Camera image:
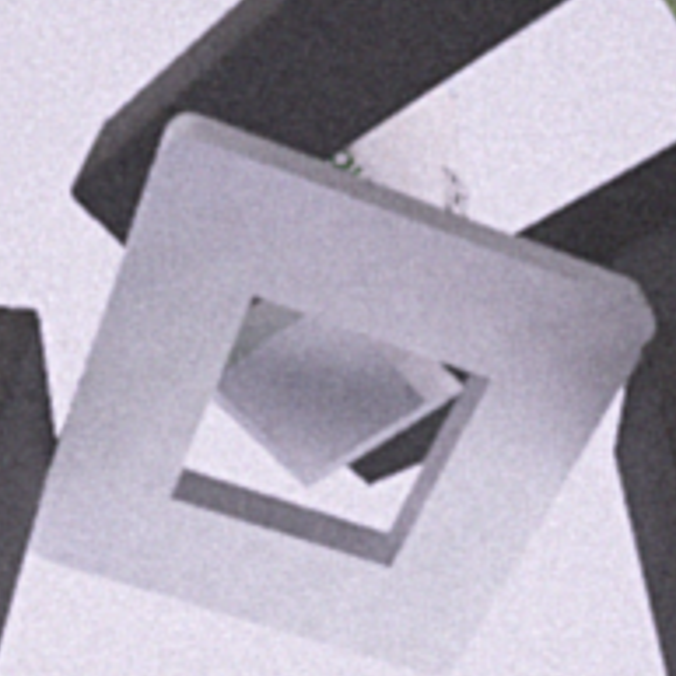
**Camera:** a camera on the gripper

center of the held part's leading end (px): (325,407)
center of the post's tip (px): (318,392)
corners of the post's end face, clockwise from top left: (209,382), (329,298), (428,402), (309,477)
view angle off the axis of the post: 35°
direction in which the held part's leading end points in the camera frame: [-0.02, -0.55, 0.83]
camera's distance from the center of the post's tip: 10.1 cm

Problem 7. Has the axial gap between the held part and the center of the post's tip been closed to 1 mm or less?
no
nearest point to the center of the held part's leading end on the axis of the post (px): (316,457)
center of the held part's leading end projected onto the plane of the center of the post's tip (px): (327,343)

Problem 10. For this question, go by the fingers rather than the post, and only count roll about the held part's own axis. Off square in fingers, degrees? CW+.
+21°

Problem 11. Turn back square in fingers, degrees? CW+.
-21°

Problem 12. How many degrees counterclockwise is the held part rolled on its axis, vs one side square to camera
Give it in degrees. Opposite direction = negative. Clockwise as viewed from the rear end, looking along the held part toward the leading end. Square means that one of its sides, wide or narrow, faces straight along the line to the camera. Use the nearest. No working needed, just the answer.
-24

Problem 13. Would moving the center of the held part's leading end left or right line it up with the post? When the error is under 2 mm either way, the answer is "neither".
neither

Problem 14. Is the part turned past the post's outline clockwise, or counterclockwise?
counterclockwise

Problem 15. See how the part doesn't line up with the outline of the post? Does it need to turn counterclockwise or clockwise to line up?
clockwise

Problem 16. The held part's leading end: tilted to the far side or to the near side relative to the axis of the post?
far side

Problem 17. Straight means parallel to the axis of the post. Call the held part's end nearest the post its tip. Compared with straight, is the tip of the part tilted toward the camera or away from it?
The tip is tilted 5° away from the camera.

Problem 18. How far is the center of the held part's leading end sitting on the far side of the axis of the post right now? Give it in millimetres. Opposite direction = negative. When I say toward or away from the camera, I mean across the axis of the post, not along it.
-4

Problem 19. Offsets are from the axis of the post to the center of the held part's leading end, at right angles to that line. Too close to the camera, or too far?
Too close.
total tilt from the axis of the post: 6°
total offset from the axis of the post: 4 mm
